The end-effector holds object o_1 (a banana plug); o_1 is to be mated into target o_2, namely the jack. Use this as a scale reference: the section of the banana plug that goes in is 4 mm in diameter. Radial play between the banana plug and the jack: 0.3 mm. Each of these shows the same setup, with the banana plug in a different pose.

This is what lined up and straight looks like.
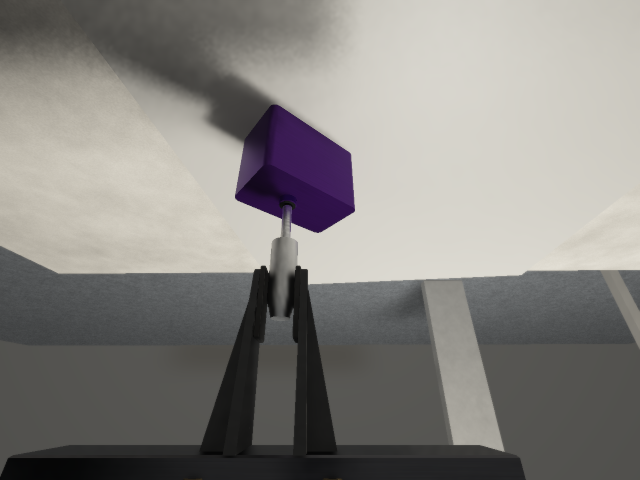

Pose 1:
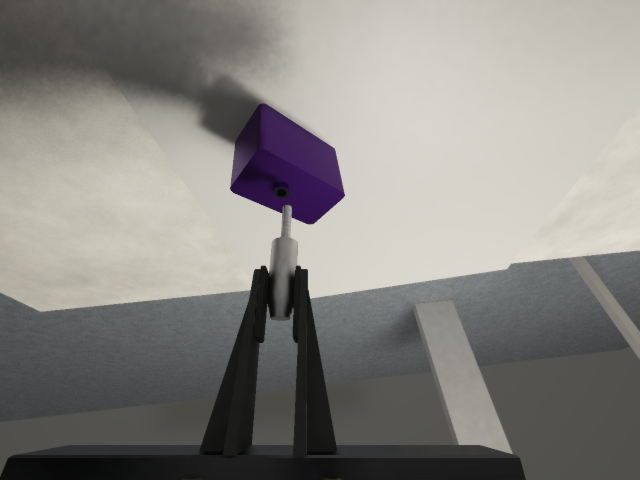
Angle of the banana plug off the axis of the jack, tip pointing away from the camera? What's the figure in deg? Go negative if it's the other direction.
-7
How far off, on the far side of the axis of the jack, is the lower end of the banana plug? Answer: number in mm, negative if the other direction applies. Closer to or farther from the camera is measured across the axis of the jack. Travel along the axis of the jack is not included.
-1.7
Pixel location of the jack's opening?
(281, 192)
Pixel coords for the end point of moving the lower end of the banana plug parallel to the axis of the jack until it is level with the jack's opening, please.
(286, 190)
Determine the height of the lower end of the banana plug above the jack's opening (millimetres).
10.0 mm

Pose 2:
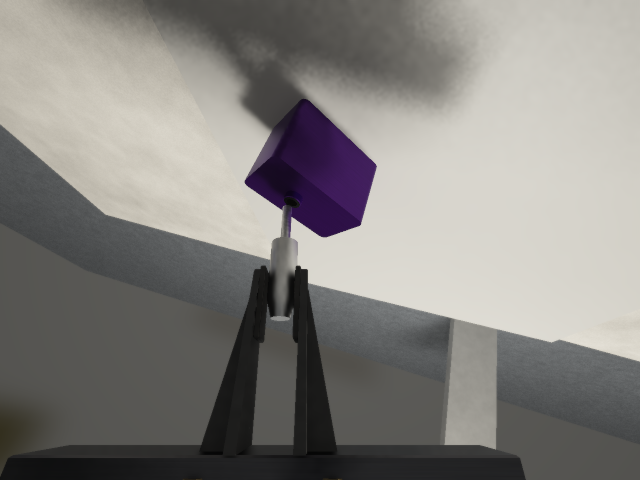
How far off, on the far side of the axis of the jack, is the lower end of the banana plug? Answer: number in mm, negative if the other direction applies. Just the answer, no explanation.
3.5
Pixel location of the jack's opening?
(291, 202)
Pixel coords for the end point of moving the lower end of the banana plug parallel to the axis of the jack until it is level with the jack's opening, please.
(287, 205)
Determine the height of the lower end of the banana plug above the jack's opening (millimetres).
0.6 mm

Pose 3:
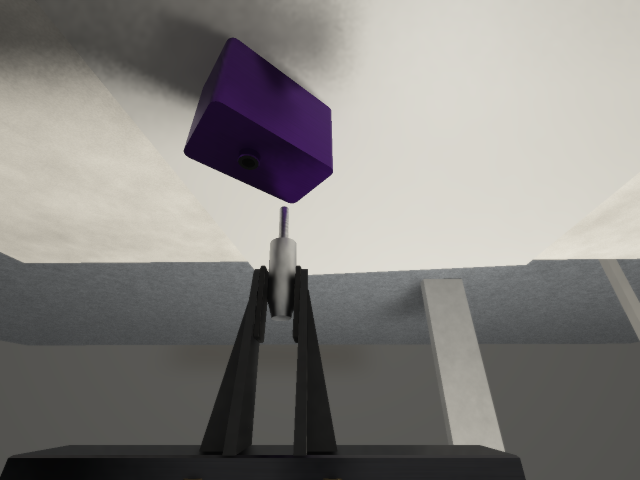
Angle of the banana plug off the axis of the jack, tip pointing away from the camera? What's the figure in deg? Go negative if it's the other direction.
2
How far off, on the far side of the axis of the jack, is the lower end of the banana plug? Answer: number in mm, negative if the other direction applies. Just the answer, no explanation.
24.5
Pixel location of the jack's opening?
(248, 162)
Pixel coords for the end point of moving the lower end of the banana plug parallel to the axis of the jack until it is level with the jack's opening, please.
(284, 207)
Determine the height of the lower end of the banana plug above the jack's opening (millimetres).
0.2 mm

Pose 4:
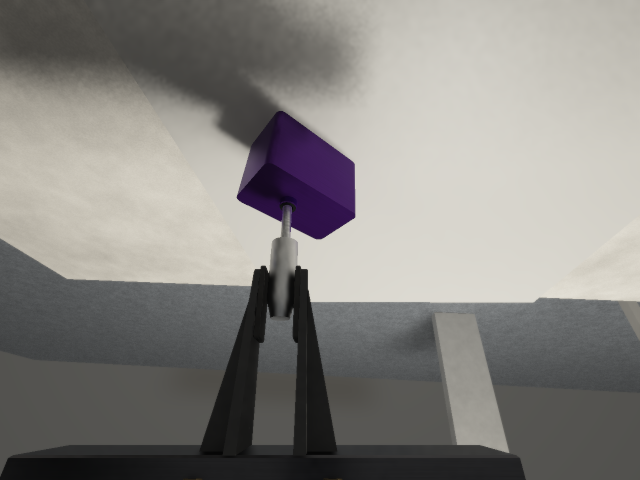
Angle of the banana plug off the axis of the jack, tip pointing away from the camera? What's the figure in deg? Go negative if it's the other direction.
-5
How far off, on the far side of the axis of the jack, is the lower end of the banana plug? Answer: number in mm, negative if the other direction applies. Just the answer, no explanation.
-1.0
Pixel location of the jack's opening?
(287, 207)
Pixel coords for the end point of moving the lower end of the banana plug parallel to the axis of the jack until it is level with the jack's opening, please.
(287, 206)
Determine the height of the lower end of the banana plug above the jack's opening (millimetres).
0.3 mm

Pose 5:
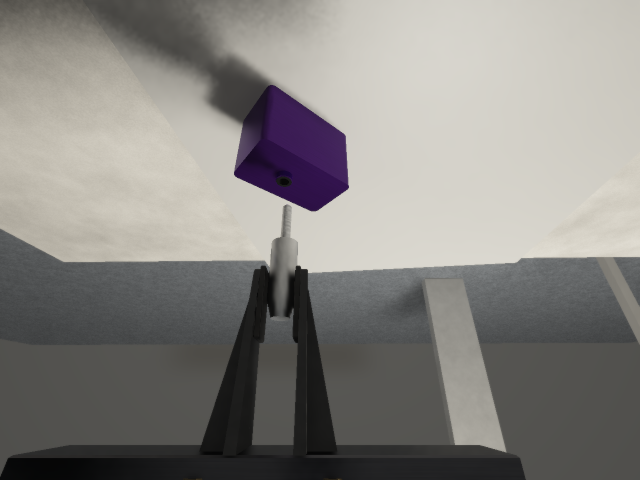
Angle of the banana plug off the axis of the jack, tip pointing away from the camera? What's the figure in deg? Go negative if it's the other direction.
0
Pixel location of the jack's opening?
(284, 181)
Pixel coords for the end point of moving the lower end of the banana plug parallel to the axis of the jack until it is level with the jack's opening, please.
(289, 181)
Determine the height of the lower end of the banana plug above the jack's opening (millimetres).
13.6 mm

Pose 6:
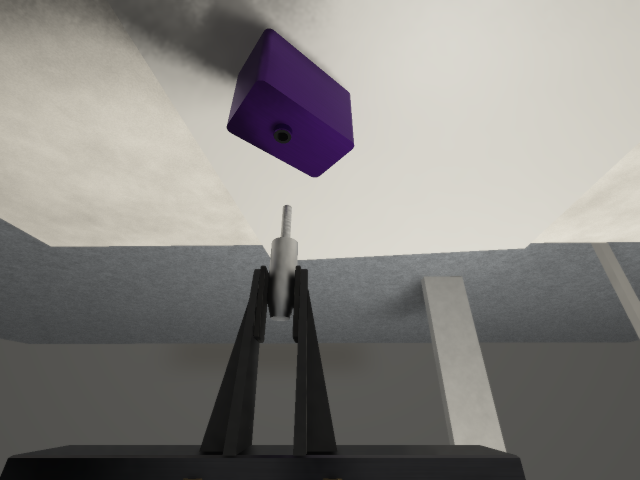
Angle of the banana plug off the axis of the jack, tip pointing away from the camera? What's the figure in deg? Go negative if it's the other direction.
0
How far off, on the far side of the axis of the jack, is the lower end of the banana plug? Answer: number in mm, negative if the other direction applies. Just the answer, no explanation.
19.0
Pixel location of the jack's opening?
(282, 136)
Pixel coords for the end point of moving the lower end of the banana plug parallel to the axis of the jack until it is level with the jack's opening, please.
(289, 169)
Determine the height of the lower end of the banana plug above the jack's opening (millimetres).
20.9 mm

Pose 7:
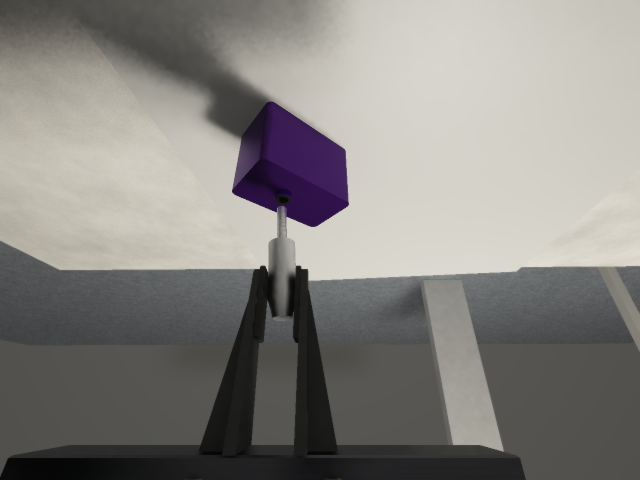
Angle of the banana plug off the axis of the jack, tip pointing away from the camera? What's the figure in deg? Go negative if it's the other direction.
2
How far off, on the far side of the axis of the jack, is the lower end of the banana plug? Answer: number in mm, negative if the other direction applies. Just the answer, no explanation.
-1.4
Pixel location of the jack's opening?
(283, 199)
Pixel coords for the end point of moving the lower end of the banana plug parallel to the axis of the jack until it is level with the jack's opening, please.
(282, 197)
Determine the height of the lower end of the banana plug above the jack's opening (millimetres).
5.3 mm
